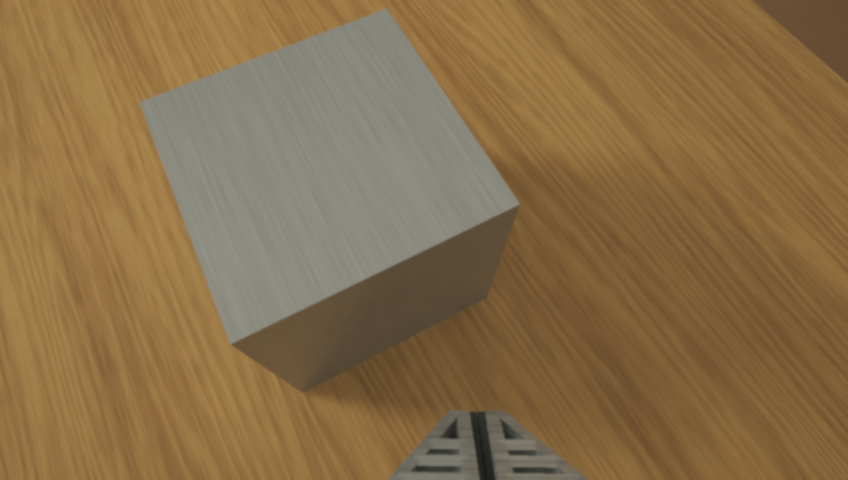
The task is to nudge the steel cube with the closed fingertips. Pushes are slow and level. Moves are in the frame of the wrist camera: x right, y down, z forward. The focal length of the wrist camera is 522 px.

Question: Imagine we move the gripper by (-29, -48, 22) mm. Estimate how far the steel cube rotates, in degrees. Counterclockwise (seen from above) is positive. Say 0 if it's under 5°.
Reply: 0

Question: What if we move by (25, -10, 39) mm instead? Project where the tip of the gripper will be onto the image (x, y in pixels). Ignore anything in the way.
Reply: (553, 338)
